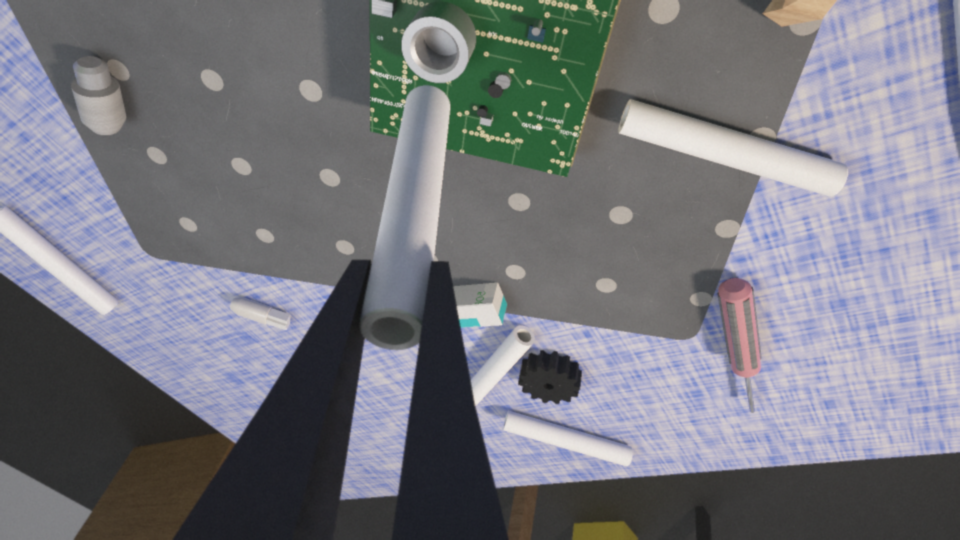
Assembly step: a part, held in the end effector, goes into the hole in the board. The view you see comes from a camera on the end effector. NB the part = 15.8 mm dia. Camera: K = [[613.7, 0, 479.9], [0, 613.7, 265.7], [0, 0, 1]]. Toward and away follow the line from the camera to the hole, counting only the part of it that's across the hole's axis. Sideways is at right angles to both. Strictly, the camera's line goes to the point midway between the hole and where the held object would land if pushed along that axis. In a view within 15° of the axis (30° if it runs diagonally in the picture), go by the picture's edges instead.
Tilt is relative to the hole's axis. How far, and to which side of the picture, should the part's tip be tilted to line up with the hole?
9° to the right
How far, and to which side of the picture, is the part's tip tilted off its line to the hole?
9° to the left
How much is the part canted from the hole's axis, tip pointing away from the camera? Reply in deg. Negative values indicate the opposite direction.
+5
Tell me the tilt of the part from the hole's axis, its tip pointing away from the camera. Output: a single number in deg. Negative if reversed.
+5
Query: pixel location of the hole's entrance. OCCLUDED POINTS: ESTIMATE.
(434, 51)
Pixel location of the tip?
(427, 105)
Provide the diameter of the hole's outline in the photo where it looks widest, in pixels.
45
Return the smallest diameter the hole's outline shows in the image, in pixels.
38
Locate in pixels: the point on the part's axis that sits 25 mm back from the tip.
(421, 145)
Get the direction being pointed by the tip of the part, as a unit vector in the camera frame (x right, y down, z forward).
[0.02, -0.71, 0.71]
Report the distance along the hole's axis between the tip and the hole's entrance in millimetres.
38.1 mm
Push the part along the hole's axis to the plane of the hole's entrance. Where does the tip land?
(452, 56)
